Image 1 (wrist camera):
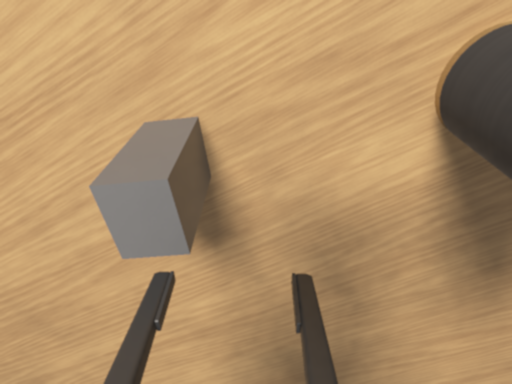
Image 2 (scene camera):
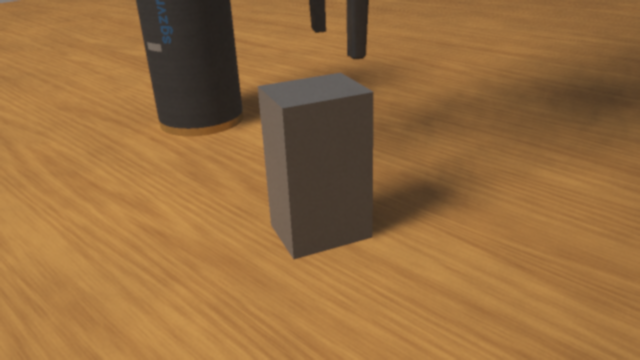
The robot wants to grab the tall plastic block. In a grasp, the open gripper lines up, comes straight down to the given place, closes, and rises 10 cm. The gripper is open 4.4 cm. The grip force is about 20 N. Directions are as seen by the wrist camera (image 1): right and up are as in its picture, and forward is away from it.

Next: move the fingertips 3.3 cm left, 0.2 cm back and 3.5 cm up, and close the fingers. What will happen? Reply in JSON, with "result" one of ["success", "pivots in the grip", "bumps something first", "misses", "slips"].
{"result": "success"}

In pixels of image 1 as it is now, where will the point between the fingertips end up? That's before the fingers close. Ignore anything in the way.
(142, 183)

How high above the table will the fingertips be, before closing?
5.3 cm

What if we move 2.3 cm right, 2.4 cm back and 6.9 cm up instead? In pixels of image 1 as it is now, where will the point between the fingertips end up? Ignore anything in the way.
(303, 69)

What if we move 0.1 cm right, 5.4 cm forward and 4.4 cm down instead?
(241, 331)

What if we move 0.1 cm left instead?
(230, 276)

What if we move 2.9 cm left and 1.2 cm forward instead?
(166, 268)

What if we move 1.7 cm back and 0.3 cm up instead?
(229, 279)

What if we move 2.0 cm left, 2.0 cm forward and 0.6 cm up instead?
(190, 250)

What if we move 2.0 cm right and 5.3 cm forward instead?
(276, 250)
